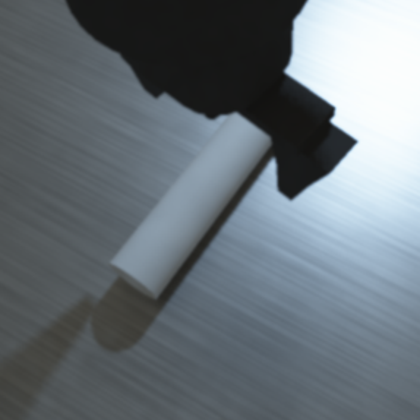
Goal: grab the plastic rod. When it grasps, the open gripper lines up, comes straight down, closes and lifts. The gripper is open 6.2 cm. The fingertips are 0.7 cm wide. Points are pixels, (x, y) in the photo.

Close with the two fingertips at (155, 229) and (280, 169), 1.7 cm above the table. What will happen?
A finger hits the plastic rod on the way in.
